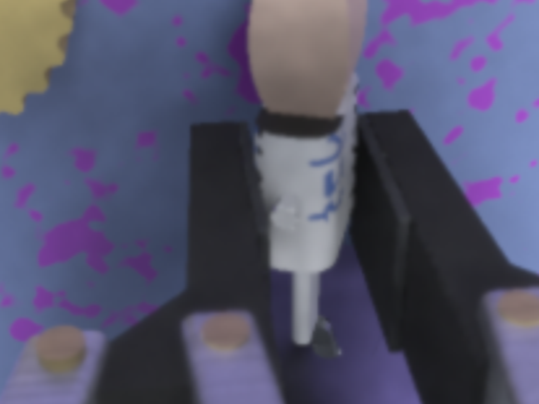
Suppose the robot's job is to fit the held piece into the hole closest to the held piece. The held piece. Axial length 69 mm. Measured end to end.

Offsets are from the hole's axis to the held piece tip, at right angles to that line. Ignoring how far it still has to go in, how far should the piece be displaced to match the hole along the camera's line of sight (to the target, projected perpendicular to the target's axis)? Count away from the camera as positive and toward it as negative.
+1 mm
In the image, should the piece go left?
No
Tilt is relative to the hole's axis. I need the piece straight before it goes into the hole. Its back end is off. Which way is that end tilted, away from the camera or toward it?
Toward the camera.
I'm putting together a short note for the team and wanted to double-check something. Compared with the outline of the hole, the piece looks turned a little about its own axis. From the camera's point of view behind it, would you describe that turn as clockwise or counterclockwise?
Clockwise
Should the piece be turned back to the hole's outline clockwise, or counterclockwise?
counterclockwise
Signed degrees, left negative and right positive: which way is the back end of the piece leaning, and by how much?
-11°
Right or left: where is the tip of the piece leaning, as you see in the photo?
right
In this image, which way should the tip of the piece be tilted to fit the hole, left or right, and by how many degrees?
Left, 11 degrees
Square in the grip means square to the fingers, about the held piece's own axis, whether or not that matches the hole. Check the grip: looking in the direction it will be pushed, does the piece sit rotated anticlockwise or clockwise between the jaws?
It sits rotated clockwise between the jaws.
